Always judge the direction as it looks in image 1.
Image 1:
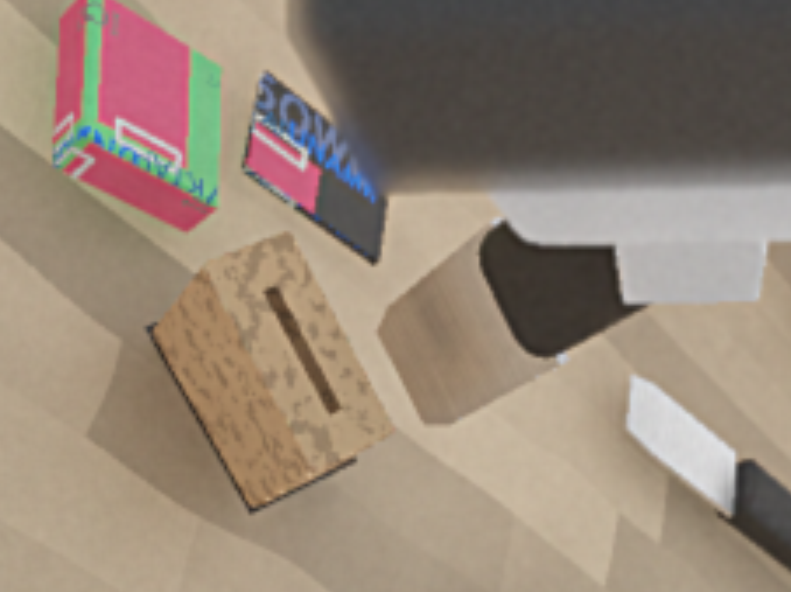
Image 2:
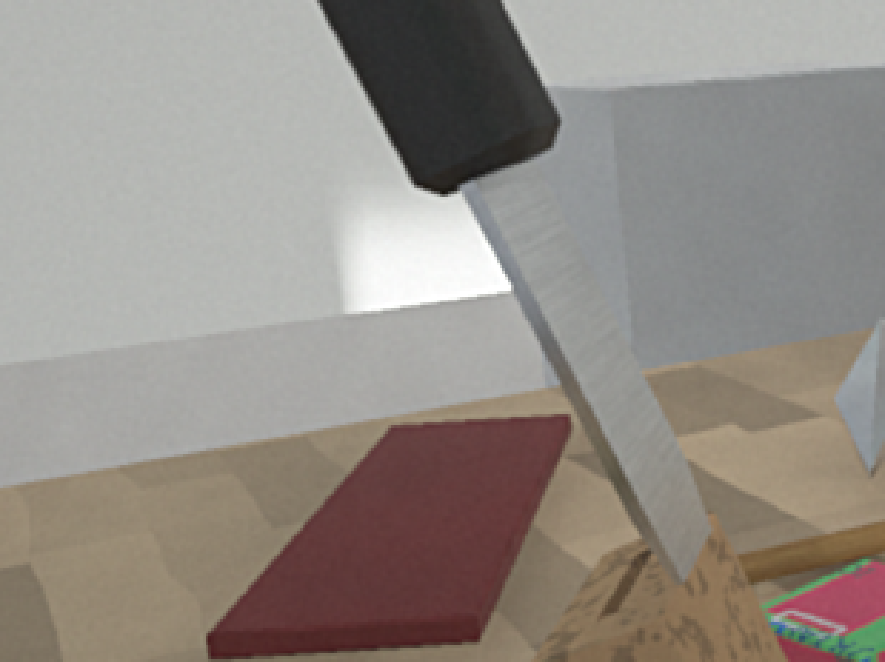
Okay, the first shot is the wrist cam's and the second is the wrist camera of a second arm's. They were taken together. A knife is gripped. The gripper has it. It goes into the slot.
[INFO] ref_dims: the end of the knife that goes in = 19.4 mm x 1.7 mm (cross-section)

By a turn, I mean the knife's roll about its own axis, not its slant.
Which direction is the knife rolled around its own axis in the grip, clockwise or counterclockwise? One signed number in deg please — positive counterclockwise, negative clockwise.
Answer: 31.2
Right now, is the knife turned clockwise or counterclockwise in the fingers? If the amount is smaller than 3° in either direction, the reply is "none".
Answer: Counterclockwise
